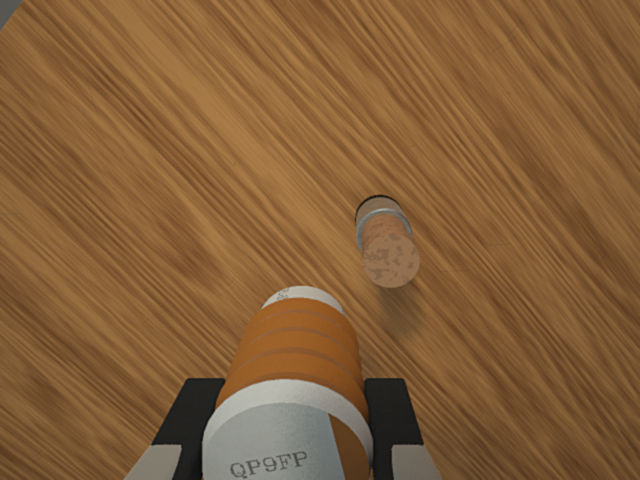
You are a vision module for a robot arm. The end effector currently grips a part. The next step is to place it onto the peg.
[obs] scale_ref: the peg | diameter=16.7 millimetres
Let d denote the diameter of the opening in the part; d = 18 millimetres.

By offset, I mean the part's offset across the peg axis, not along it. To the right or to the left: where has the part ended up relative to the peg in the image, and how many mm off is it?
To the left, 25.4 mm
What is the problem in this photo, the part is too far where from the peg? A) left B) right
A
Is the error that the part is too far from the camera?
Yes
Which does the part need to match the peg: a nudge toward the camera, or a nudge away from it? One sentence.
It needs a nudge toward the camera.
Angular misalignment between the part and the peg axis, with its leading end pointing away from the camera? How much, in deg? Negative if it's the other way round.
-1
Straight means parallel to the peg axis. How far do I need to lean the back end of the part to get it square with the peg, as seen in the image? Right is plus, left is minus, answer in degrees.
-4°
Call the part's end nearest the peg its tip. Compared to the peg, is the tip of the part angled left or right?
Left.
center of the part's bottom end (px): (302, 326)
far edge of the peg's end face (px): (389, 287)
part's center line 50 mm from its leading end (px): (286, 468)
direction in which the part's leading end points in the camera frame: [0.00, -0.28, 0.96]
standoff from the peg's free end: 7.5 mm
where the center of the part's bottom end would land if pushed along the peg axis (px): (305, 315)
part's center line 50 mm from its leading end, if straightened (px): (267, 465)
